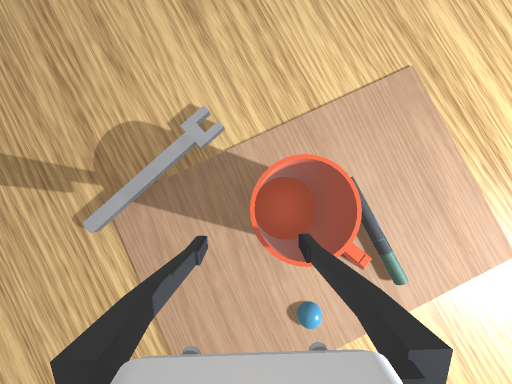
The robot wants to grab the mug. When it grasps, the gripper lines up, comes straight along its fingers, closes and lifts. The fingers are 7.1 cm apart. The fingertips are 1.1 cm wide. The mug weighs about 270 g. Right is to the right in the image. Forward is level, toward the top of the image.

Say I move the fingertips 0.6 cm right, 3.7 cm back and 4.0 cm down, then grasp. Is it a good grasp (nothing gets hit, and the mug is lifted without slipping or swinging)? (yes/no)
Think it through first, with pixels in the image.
Open fingertips: (223, 273) and (296, 271)
Their height above the table: 5.8 cm
Way in: clear.
Between the pads: nothing. They close 1.4 cm to the side of it.
Answer: no
